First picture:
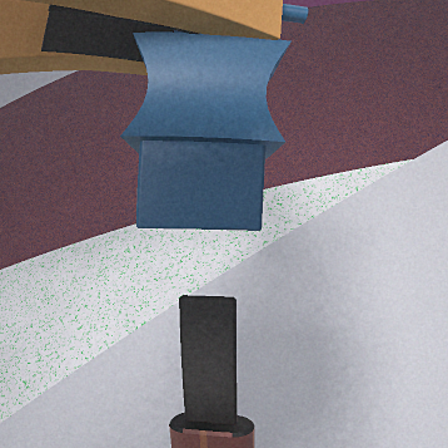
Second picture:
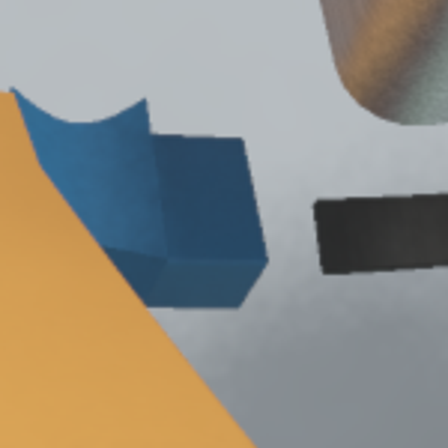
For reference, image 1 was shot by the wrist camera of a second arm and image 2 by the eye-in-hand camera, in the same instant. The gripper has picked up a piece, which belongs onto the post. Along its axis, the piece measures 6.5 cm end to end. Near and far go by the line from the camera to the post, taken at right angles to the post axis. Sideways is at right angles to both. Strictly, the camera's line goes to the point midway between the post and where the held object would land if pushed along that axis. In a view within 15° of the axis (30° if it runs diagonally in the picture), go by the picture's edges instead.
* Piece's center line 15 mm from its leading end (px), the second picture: (114, 217)
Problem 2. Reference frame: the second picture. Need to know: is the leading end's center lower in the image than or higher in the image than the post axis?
Higher
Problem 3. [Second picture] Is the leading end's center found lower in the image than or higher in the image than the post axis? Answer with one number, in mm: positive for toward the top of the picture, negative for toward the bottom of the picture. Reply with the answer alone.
2.0
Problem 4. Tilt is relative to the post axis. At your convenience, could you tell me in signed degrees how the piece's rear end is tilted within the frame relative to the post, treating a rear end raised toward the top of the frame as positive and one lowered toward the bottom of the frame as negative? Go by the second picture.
+2°
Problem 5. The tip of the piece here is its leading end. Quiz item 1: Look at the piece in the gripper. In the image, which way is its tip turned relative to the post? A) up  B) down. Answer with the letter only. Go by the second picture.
B
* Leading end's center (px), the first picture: (199, 228)
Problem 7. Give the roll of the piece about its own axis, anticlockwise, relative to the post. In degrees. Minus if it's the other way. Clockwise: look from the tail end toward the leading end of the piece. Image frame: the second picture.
14
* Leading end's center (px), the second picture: (242, 222)
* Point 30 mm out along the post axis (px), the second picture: (74, 236)
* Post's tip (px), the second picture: (318, 236)
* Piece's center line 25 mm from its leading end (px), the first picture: (208, 73)
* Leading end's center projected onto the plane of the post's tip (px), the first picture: (199, 302)
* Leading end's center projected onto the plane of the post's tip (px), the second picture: (335, 220)
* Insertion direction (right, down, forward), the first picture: [-0.03, 0.99, 0.17]
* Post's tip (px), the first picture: (207, 296)
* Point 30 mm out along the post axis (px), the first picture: (210, 121)
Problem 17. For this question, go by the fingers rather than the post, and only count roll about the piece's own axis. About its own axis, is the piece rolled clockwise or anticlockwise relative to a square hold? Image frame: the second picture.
Clockwise
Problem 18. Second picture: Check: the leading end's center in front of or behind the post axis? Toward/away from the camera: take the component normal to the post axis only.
In front
